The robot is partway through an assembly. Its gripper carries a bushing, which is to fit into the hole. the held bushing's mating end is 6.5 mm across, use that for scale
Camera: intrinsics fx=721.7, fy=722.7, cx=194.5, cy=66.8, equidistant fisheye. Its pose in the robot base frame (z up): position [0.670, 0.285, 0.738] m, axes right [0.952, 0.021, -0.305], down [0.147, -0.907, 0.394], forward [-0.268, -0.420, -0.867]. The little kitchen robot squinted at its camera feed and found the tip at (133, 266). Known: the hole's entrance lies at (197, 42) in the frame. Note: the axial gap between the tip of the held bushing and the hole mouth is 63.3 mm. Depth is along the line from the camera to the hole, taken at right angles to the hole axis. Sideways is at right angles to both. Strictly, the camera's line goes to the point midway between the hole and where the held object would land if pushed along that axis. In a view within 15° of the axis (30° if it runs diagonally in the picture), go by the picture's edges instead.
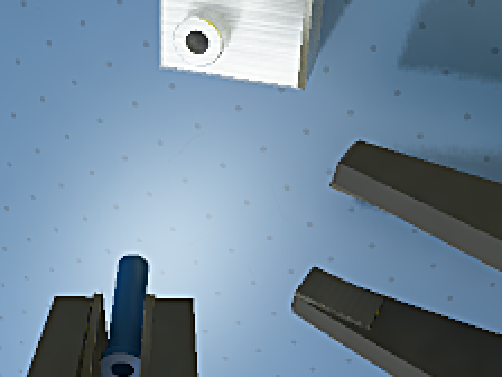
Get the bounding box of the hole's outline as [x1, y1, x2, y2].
[185, 30, 209, 54]
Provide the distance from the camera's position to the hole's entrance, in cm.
19.3 cm
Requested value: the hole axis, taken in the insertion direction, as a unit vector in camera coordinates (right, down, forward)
[0.30, -0.39, 0.87]
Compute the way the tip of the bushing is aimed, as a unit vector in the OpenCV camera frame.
[0.00, -0.41, 0.91]
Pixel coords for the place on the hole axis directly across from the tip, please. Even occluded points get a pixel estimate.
(98, 162)
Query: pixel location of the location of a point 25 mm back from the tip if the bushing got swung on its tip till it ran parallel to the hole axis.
(83, 347)
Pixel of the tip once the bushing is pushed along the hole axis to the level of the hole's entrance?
(218, 126)
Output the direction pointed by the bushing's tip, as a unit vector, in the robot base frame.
[-0.30, -0.01, -0.95]
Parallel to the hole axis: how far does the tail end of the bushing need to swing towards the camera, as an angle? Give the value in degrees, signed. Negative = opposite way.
-9
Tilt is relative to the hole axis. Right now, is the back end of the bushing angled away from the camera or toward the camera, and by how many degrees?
Toward the camera, 9 degrees
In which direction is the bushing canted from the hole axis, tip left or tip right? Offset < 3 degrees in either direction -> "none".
left
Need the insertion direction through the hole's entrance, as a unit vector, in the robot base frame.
[0.00, 0.00, -1.00]
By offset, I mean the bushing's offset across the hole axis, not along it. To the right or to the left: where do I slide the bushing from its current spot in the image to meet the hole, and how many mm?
To the left, 17.7 mm
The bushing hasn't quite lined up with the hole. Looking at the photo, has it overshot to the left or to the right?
It has overshot to the right.
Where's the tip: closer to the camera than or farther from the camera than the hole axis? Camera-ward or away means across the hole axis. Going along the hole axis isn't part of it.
farther
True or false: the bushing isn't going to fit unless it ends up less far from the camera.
True
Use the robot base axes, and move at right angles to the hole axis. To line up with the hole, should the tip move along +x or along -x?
-x
